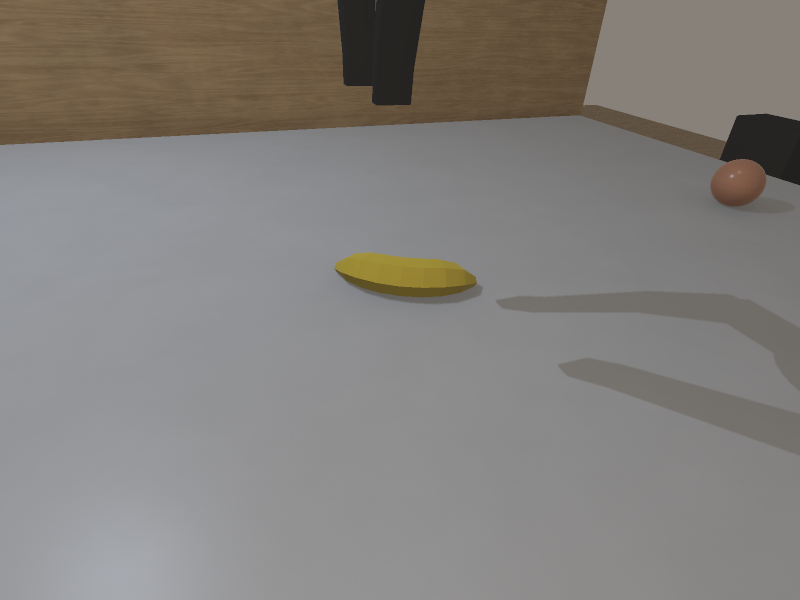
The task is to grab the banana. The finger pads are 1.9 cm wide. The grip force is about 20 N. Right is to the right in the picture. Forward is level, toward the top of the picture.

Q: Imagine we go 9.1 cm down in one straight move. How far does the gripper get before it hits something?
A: All the way
